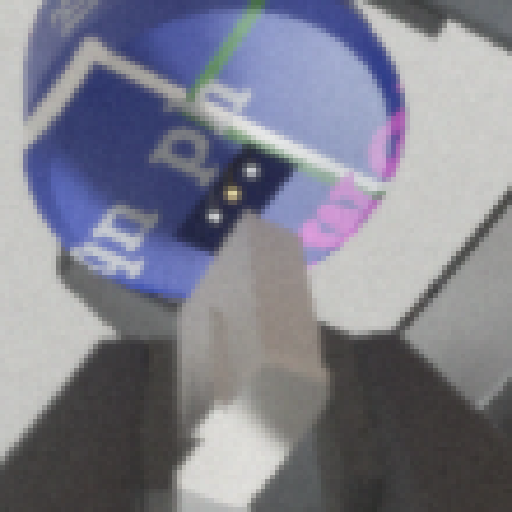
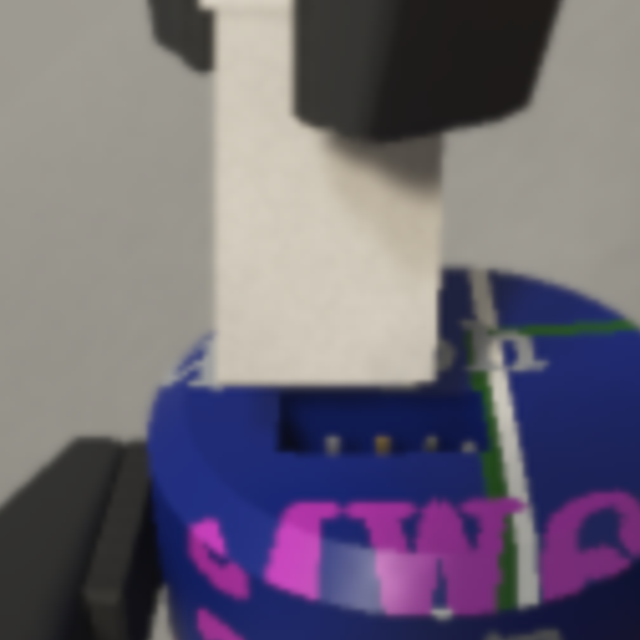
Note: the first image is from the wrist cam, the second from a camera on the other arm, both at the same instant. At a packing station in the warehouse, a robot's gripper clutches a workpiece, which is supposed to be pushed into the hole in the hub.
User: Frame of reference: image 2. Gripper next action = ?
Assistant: Swing the workpiece's back end 9.0° towards the camera, pivoting on its tip. Roll it 4.5° clockwise, as seen from its back end. Move the workpiece 3.5 mm right and 1.8 mm away from the camera. Then slide it straight in.
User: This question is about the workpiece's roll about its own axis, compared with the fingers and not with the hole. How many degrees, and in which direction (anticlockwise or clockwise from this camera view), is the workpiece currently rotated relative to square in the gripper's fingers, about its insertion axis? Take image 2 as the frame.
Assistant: 28.4°, clockwise
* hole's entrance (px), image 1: [235, 202]
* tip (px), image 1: [239, 271]
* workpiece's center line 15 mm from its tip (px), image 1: [247, 367]
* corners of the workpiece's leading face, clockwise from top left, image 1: [246, 209], [300, 232], [233, 329], [180, 307]
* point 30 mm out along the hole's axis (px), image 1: [301, 424]
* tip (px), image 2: [322, 367]
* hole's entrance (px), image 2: [382, 423]
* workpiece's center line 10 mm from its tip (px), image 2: [325, 210]
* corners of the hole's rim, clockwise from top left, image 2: [280, 393], [482, 391], [490, 450], [275, 452]
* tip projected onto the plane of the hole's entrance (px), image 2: [324, 440]
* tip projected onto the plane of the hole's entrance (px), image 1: [229, 235]
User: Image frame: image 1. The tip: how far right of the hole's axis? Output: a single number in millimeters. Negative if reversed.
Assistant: -1.3
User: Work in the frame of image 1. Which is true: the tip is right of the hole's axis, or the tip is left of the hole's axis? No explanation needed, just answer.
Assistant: left
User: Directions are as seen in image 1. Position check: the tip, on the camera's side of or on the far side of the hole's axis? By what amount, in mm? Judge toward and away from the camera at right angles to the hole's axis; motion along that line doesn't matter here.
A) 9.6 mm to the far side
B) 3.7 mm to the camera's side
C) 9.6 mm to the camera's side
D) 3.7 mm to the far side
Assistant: D
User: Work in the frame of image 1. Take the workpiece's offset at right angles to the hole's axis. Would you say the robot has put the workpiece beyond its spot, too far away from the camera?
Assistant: Yes
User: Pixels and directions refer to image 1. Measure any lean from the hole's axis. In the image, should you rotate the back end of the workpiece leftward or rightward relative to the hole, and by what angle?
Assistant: Rightward, 5.3°
